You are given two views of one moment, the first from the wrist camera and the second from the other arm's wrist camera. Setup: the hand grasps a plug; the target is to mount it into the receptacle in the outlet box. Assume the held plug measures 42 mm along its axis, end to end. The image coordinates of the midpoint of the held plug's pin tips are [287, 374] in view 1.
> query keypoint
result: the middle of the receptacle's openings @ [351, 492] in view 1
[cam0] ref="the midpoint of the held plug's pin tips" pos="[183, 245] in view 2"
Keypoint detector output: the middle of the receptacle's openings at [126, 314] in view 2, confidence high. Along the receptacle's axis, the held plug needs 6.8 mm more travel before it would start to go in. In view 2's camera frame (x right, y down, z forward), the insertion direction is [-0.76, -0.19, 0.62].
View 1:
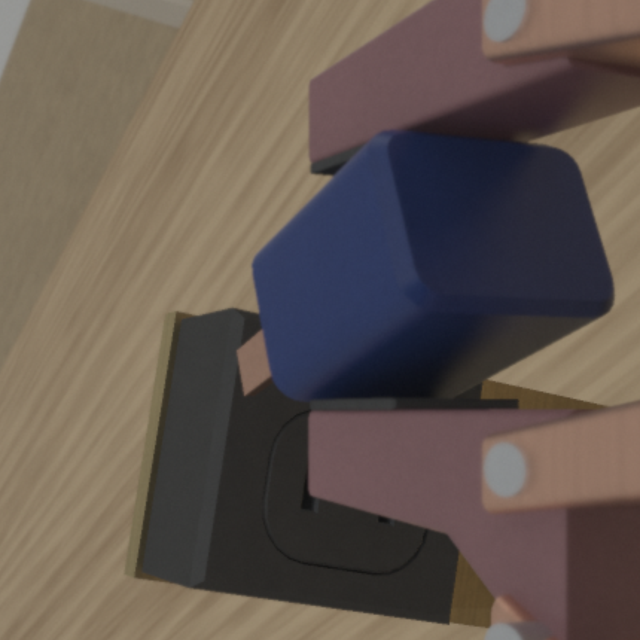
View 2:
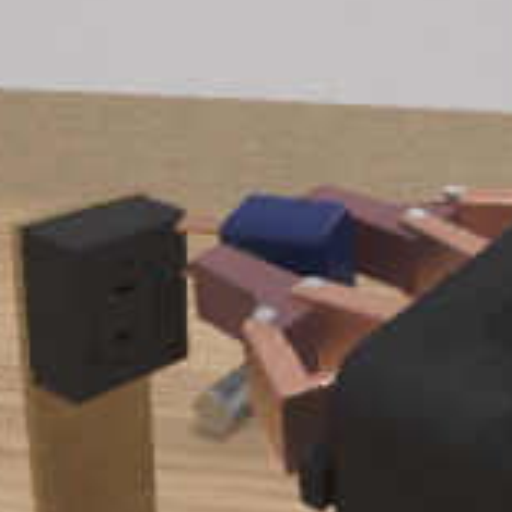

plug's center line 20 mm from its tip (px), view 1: [373, 311]
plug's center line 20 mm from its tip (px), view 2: [256, 254]
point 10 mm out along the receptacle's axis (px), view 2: [153, 325]
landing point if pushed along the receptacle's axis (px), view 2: [164, 238]
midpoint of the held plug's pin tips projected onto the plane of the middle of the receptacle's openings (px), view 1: [261, 377]

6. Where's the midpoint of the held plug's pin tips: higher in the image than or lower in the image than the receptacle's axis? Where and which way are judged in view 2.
higher

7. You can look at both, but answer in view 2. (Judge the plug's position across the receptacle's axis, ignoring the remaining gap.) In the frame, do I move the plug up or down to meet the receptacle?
down

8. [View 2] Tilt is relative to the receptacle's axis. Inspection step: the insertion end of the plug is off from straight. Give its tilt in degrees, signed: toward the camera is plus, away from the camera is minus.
15°

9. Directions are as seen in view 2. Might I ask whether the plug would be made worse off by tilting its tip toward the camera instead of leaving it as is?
Yes

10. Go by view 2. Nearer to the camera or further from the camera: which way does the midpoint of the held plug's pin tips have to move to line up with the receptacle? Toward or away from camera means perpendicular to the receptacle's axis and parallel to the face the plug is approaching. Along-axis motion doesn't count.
nearer

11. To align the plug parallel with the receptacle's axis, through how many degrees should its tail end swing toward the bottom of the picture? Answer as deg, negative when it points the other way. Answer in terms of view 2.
+12

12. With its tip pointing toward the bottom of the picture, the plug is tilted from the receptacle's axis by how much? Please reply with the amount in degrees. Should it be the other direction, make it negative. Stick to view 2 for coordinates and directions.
+12

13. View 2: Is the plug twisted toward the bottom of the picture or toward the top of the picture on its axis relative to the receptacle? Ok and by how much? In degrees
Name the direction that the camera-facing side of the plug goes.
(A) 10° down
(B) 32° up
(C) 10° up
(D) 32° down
A

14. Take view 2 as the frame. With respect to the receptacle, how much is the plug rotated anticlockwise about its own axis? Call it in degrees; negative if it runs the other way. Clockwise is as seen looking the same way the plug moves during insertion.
+10

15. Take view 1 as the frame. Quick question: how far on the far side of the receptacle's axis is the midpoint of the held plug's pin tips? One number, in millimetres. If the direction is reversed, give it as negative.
-14

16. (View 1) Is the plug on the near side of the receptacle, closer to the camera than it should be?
Yes
